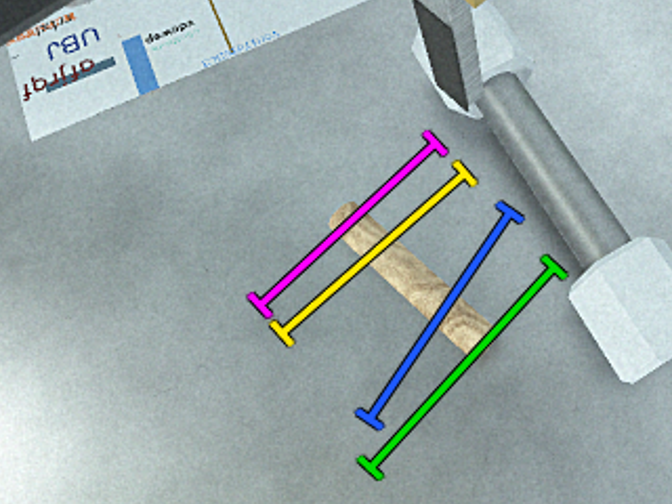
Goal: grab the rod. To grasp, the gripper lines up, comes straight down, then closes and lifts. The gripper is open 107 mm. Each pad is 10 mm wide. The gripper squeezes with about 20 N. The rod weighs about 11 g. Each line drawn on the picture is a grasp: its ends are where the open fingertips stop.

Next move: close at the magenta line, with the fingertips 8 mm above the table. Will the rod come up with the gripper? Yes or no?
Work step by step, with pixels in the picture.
Open fingertips: (259, 305) and (435, 143)
Way in: clear.
The fingers overlap it by 8 mm from their tips.
Width at the pads: 15 mm
Once gripped, the pads press on it head-on.
Weight: about 11 g
Center of mass: (411, 277), 42 mm horizontally from the middle of where it's gripped
The pads can hold that.
Answer: Yes
